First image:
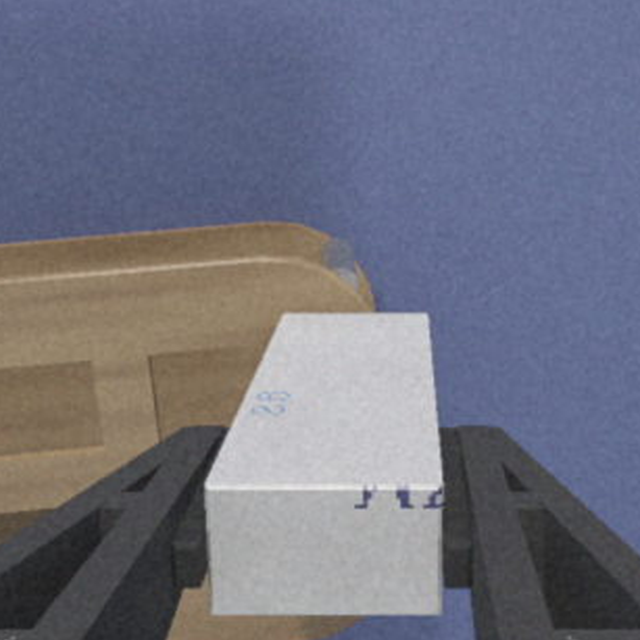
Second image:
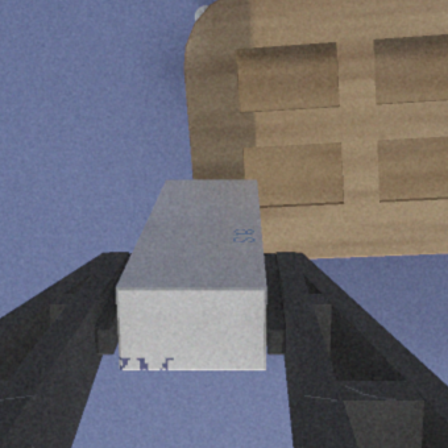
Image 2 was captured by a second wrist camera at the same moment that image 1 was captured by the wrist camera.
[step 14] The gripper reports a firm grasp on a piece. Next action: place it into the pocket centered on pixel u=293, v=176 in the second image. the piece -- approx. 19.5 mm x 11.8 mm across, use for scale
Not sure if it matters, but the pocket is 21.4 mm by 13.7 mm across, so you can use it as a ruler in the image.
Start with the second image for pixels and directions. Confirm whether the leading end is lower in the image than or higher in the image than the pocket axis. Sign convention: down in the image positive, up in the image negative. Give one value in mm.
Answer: 6
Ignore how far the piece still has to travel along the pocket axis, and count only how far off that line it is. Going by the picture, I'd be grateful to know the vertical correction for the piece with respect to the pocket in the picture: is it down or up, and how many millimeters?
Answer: Up, 6 mm
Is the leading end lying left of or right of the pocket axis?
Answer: Left
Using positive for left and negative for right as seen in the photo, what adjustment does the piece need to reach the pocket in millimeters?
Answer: -17 mm
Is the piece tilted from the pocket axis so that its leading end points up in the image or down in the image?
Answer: Up
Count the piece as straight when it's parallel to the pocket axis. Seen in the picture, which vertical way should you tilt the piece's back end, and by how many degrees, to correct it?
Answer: Up, 2°
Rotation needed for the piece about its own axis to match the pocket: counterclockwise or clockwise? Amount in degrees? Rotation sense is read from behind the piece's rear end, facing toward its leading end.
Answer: Counterclockwise, 4°
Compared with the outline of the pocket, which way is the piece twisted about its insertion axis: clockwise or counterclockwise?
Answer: It's twisted clockwise.
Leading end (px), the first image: (356, 354)
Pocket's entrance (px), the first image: (230, 393)
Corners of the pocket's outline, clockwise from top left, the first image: (147, 354), (302, 340), (311, 431), (159, 446)
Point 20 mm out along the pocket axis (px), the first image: (219, 450)
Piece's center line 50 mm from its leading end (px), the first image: (332, 505)
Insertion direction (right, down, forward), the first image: [-0.09, -0.24, 0.97]
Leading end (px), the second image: (211, 205)
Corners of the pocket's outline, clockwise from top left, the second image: (242, 147), (341, 142), (344, 204), (246, 208)
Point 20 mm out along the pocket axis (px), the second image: (291, 196)
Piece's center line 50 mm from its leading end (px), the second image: (196, 300)
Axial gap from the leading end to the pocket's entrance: 3 mm
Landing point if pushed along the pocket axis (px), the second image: (213, 202)
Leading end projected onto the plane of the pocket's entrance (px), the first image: (355, 347)
